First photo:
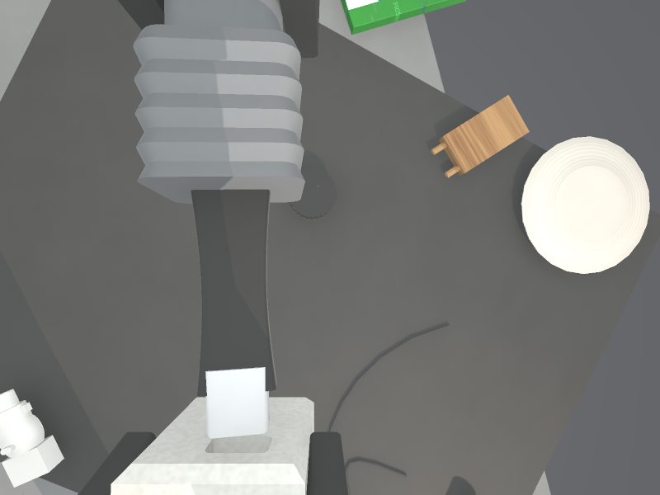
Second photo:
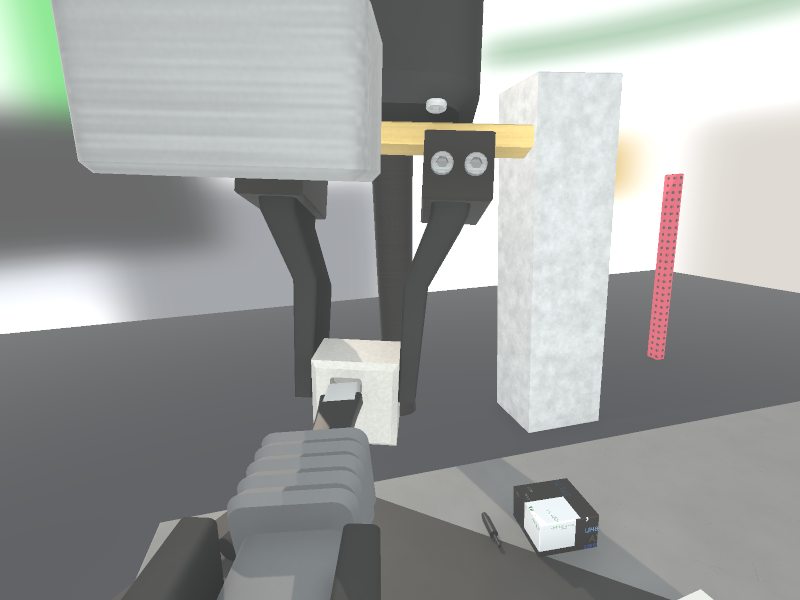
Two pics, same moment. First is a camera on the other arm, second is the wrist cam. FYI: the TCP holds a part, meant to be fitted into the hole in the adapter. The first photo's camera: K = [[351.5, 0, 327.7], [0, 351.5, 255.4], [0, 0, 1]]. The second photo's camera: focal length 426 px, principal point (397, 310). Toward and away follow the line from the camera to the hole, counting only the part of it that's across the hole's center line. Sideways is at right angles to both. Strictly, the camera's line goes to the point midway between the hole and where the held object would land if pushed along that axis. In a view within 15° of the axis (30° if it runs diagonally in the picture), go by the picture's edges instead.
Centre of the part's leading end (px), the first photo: (239, 429)
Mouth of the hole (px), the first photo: (239, 444)
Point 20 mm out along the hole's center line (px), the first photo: (240, 287)
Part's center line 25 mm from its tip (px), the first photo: (233, 234)
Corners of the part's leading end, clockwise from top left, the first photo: (212, 424), (270, 419), (268, 433), (205, 439)
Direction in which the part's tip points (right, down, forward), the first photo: [0.03, 1.00, -0.01]
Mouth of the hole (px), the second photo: (345, 385)
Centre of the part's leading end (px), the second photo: (344, 389)
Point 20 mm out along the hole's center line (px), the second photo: (328, 432)
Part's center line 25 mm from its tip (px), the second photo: (325, 453)
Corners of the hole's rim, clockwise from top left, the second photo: (329, 377), (361, 378), (361, 394), (330, 392)
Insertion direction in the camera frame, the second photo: [0.06, -0.30, 0.95]
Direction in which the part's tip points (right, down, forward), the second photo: [0.02, -0.29, 0.96]
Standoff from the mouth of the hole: 1.9 mm
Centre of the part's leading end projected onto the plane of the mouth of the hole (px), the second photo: (345, 386)
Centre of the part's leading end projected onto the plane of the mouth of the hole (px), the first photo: (239, 443)
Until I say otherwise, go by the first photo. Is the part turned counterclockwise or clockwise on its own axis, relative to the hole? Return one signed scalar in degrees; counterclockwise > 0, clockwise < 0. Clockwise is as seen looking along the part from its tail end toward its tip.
7
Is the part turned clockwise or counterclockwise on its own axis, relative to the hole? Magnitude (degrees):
7° counterclockwise
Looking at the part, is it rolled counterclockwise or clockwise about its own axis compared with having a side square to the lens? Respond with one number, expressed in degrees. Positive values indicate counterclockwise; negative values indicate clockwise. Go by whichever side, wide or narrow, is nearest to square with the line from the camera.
-8
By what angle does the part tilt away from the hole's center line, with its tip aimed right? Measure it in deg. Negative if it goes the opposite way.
2
